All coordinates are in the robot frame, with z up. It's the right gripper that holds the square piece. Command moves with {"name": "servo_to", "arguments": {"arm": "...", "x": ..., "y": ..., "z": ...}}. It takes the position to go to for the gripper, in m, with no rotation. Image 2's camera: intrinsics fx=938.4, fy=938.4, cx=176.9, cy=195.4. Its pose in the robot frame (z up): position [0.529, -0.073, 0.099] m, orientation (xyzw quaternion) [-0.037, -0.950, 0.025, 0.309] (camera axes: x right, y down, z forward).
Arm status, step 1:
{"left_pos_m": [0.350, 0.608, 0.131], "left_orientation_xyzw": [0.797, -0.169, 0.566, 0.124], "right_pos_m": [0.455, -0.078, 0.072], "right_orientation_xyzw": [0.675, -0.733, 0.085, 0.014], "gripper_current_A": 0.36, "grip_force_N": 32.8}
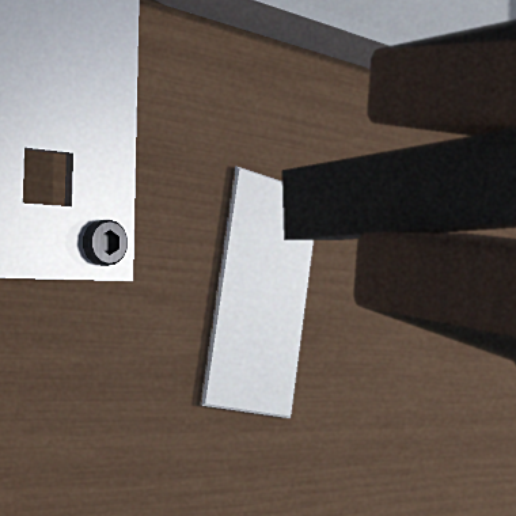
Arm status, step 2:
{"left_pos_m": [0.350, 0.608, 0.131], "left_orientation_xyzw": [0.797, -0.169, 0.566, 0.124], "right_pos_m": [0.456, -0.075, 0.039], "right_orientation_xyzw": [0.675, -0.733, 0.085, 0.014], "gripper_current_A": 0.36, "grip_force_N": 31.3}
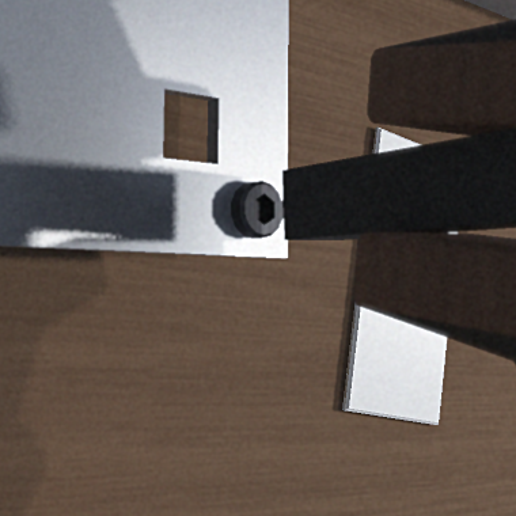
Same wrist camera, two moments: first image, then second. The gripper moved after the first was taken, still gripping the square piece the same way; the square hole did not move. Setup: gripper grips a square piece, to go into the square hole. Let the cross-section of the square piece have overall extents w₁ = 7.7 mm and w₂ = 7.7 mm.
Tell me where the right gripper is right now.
[0.456, -0.075, 0.039]
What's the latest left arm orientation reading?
[0.797, -0.169, 0.566, 0.124]
